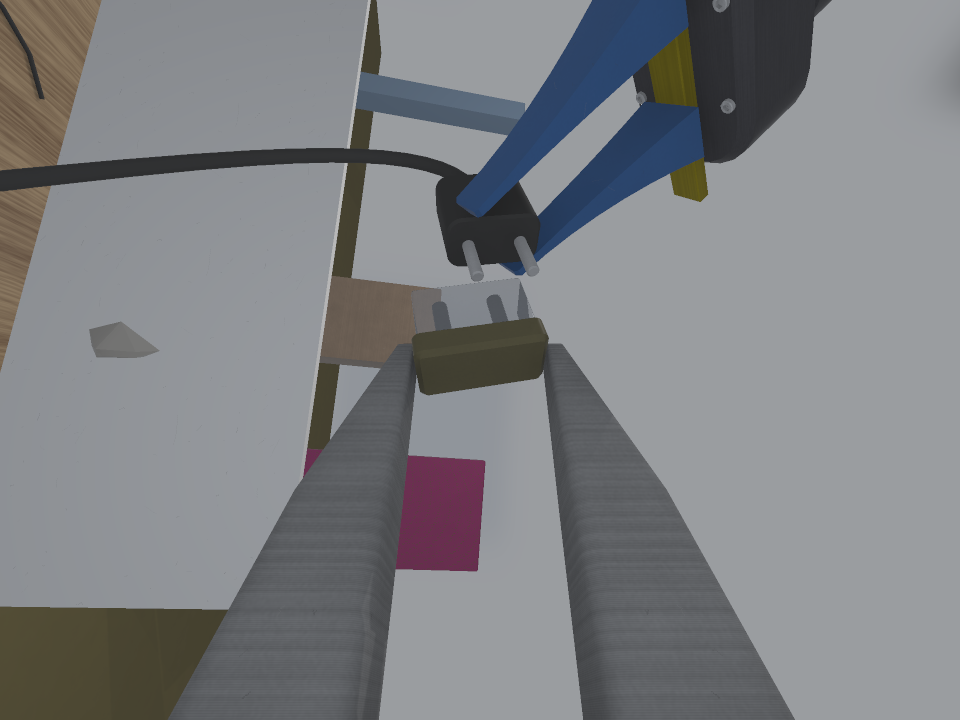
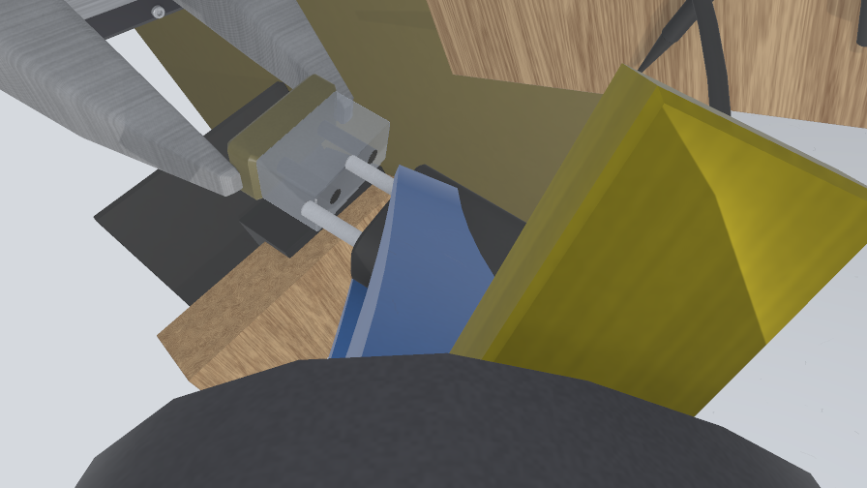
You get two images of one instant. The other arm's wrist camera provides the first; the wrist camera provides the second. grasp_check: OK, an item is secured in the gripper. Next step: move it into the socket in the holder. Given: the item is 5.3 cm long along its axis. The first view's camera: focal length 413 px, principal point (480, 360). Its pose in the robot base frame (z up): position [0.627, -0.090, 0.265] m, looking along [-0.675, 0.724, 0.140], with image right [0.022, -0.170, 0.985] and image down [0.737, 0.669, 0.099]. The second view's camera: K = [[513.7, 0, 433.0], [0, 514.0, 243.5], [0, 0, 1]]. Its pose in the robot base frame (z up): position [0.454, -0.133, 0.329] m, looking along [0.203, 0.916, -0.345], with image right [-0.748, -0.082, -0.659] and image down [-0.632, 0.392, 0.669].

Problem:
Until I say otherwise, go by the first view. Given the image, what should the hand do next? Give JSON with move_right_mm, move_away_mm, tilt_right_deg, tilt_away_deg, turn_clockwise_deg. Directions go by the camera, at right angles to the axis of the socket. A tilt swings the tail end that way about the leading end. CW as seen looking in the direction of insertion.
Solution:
{"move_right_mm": -15.5, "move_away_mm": 6.7, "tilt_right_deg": 0, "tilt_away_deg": 0, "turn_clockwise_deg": 2}

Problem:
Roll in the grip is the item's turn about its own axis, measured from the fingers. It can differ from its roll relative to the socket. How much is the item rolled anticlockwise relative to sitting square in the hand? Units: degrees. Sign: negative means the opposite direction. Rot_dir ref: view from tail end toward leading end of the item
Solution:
+31.9

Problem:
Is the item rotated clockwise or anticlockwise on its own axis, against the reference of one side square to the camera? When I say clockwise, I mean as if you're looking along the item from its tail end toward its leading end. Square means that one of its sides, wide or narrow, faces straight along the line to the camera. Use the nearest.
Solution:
Anticlockwise
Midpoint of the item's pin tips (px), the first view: (505, 274)
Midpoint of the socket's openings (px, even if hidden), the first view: (466, 303)
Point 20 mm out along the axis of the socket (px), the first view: (457, 268)
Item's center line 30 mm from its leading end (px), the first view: (487, 226)
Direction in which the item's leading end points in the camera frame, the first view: [0.19, 0.74, -0.64]
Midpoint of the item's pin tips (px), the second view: (327, 183)
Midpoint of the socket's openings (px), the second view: (354, 176)
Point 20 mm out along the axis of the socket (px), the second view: (411, 209)
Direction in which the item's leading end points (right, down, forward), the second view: [-0.85, -0.51, 0.14]
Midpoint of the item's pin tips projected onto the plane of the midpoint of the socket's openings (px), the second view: (327, 182)
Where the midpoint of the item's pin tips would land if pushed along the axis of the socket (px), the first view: (506, 274)

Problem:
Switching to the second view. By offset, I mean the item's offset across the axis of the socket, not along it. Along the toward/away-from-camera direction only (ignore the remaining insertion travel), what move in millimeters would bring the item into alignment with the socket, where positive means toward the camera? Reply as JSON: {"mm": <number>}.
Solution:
{"mm": -16.0}

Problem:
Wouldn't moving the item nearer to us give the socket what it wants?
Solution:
No
